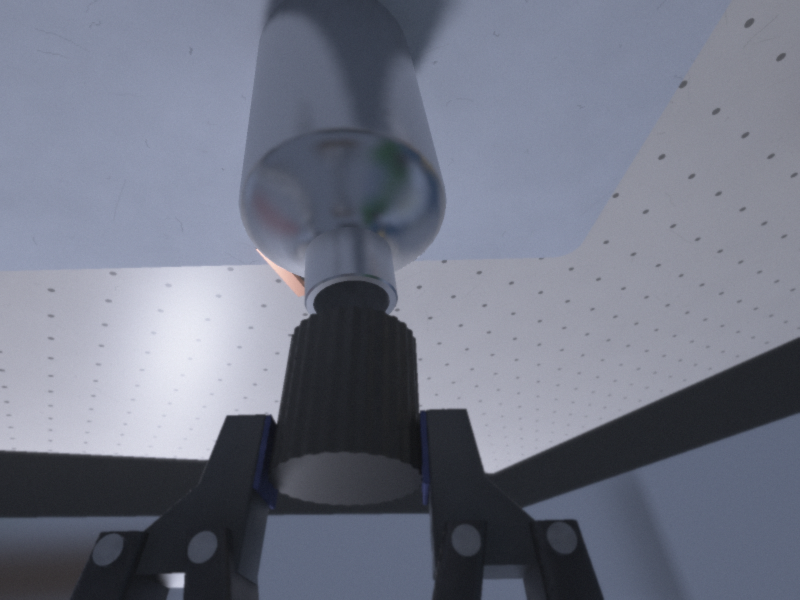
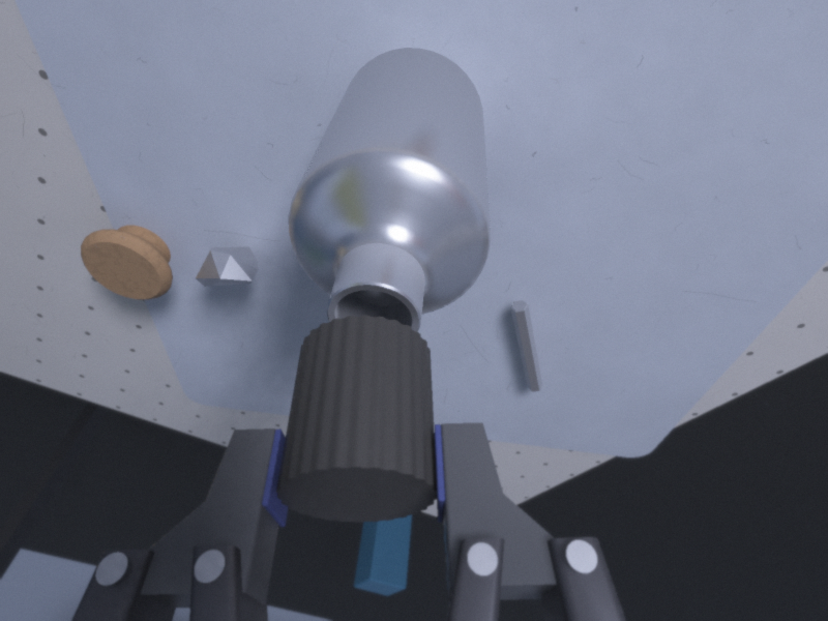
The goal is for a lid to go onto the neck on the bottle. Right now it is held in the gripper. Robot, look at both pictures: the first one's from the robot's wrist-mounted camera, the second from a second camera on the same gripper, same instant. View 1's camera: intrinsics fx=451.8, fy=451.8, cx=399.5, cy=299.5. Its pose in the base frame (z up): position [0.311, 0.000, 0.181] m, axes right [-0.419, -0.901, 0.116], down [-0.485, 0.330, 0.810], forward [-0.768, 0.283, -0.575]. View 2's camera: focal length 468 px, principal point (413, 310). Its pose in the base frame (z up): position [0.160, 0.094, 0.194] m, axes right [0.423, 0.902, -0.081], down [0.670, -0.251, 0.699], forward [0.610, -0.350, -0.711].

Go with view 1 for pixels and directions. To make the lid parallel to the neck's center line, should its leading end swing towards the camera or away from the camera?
towards
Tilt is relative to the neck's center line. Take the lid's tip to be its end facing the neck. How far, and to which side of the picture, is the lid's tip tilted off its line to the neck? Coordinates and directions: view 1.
6° to the right
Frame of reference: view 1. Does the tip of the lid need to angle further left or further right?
Further left
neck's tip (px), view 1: (351, 303)
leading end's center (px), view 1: (354, 345)
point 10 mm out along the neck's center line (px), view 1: (354, 337)
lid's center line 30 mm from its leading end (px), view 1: (347, 472)
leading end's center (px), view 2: (366, 356)
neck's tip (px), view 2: (373, 319)
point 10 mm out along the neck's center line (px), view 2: (367, 349)
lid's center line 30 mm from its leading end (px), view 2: (358, 488)
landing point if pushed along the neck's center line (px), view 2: (373, 318)
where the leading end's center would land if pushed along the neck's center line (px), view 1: (351, 304)
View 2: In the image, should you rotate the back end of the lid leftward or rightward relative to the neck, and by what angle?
Leftward, 7°
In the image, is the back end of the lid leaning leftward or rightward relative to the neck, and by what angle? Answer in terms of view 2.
Rightward, 7°
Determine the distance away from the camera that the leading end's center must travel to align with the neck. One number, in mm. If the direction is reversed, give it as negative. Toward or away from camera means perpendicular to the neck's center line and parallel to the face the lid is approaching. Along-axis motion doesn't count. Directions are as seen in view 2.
0.1
